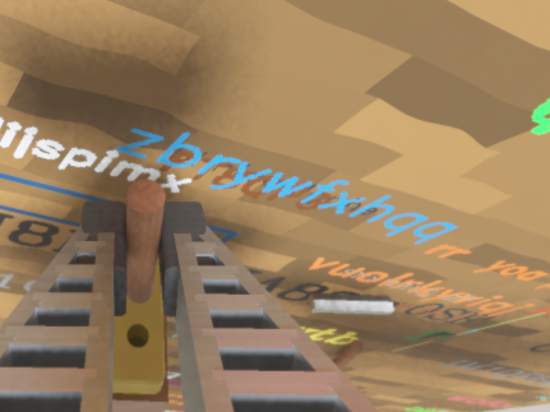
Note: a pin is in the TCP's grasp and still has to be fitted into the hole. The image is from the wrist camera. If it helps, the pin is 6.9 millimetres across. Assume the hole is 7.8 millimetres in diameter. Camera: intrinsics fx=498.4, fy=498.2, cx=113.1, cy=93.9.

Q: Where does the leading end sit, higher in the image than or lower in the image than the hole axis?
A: Lower

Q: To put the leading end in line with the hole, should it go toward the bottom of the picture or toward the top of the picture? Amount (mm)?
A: 3.4 mm up
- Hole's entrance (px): (137, 335)
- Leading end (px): (139, 289)
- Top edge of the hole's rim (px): (137, 323)
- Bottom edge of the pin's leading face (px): (139, 303)
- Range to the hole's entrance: 19.4 cm
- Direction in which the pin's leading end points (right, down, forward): [0.02, 0.64, 0.77]

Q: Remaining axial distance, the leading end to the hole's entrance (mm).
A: Can't tell exactly when looking along the axis: roughly 48 to 68 mm. A look from the side would settle it.
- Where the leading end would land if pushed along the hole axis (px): (135, 346)
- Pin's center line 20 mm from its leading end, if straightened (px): (141, 259)
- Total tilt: 0°
